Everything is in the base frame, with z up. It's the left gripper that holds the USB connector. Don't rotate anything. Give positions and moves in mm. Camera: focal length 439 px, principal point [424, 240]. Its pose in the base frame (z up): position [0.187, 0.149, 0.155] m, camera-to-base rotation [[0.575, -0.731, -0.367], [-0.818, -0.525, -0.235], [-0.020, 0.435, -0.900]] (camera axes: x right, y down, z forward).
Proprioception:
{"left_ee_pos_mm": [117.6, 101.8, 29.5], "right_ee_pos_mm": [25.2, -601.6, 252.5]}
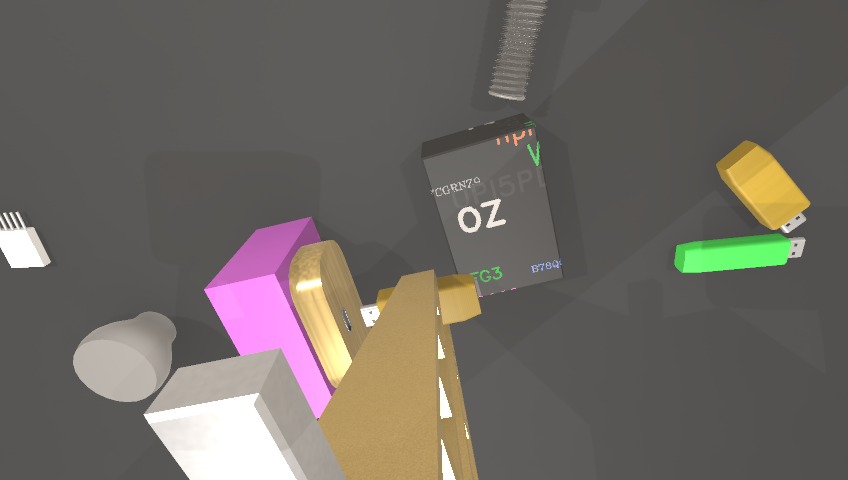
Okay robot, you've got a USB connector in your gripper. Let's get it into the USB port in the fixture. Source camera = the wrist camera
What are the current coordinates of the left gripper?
[117.6, 101.8, 29.5]
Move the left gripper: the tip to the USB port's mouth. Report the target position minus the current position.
[-4.7, 3.9, -0.1]
